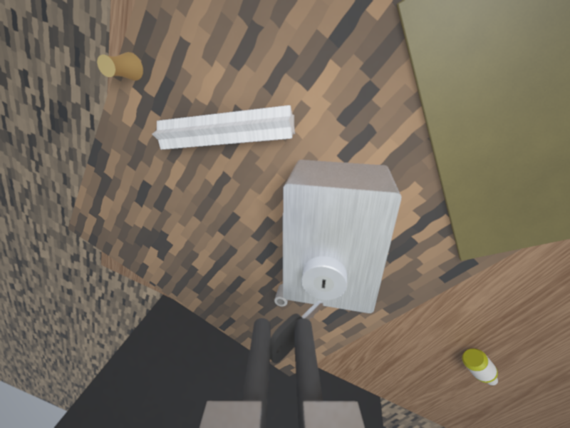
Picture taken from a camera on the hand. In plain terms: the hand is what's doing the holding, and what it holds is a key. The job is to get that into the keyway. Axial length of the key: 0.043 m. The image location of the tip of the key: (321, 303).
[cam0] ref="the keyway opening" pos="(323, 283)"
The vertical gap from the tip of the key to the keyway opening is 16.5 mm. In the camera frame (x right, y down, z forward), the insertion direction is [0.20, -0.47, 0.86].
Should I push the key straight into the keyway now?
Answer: No. Swing the key's rear end 32 degrees right and 2 degrees closer to the camera, pivoting on its leading end. Then push it straight in.

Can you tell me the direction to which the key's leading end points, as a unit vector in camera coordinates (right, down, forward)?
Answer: [0.69, -0.37, 0.62]

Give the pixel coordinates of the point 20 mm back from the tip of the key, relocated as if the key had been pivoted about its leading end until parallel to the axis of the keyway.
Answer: (318, 332)

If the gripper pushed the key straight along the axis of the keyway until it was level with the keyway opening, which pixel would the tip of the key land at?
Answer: (323, 283)

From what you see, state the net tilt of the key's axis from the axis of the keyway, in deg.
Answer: 32
